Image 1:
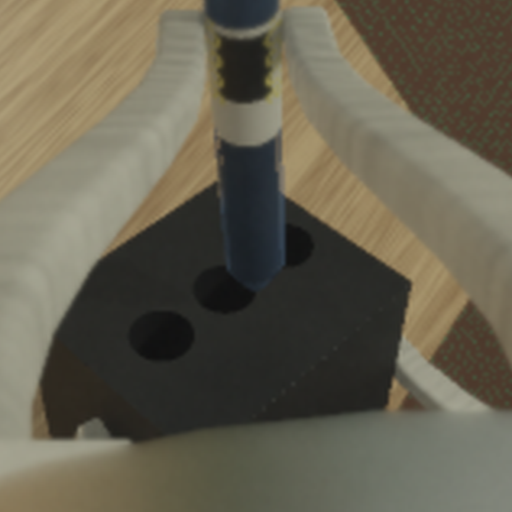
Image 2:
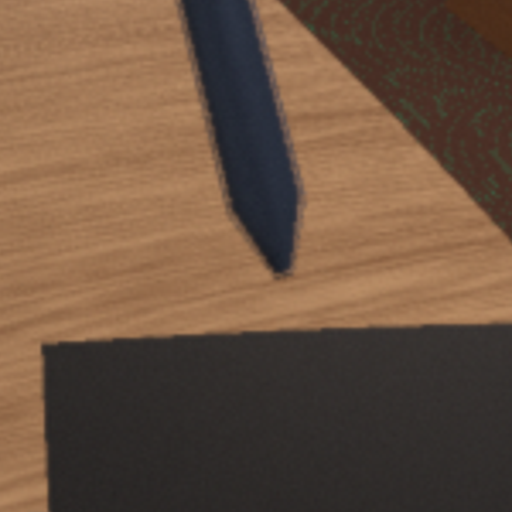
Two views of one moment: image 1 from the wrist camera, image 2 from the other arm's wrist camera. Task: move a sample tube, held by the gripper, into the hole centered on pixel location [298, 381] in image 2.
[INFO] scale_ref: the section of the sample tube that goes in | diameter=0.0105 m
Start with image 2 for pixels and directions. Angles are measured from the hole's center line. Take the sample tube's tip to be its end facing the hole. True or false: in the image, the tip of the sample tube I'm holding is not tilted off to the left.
True
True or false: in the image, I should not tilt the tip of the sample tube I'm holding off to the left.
False
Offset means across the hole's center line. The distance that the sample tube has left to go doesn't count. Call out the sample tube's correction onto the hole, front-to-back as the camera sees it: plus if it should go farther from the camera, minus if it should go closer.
+10.7 mm
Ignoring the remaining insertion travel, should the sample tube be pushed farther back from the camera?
Yes.
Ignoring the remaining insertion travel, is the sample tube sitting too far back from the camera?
No.
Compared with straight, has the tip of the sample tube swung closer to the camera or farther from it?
farther
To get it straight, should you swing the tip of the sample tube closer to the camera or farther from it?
closer
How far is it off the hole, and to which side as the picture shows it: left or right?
0.8 mm to the left
